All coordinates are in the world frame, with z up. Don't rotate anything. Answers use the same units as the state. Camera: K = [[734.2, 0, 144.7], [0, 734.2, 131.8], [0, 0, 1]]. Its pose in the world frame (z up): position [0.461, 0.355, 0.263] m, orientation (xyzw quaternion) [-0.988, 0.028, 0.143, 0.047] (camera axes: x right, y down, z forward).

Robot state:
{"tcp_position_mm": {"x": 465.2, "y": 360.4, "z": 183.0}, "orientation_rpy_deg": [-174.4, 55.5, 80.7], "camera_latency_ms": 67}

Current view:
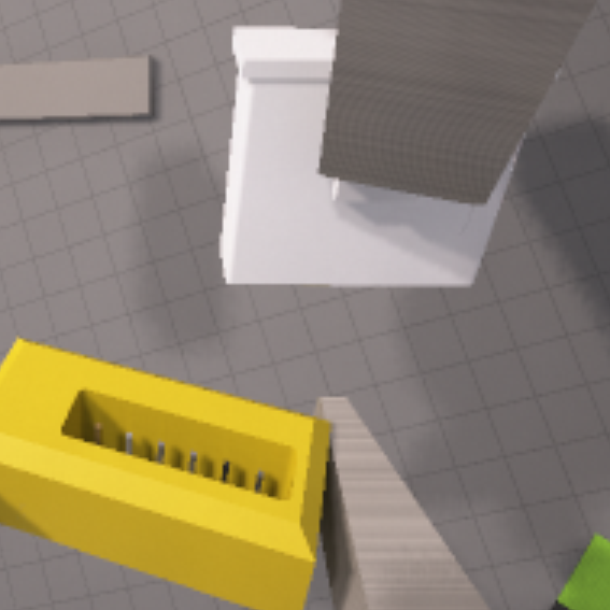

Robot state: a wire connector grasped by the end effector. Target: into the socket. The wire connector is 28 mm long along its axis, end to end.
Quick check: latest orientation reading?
[-174.4, 55.5, 80.7]
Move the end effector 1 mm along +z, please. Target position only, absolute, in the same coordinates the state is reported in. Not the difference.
{"x": 465.2, "y": 360.4, "z": 184.0}
